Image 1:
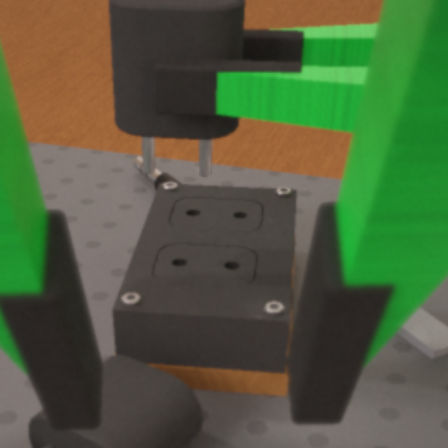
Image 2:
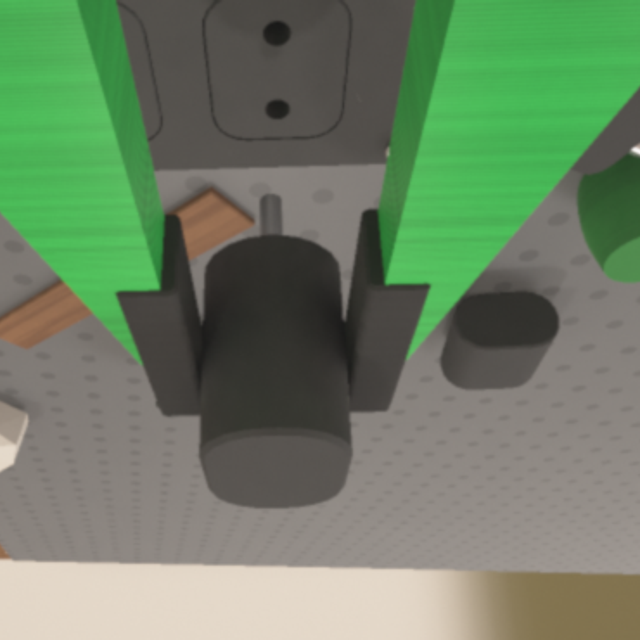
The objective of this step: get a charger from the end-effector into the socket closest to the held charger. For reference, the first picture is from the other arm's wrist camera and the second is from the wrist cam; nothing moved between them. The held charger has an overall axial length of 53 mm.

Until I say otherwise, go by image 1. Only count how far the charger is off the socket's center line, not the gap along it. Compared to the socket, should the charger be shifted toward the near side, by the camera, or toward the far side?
Toward the near side, 3.2 mm.
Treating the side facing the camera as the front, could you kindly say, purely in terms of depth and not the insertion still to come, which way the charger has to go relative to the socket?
Toward the front
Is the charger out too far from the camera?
Yes
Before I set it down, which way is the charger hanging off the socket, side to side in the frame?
Left
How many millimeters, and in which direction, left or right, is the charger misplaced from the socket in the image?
10.0 mm, left
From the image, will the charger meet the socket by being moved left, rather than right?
No
